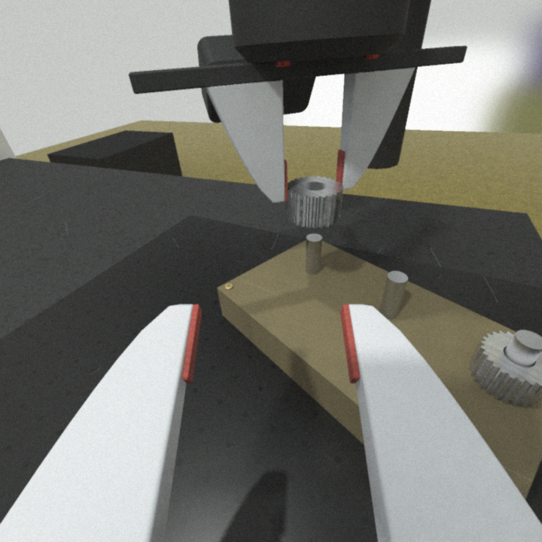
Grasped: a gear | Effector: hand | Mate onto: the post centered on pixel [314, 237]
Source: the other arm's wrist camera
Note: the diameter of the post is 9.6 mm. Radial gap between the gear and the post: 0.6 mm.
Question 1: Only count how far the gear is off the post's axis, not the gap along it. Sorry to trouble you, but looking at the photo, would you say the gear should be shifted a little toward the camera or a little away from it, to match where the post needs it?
away
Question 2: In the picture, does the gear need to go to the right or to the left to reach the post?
It needs to go to the right.
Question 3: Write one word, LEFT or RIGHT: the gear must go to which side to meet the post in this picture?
RIGHT
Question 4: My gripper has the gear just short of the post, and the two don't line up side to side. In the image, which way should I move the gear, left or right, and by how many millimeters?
Right, 1.3 mm
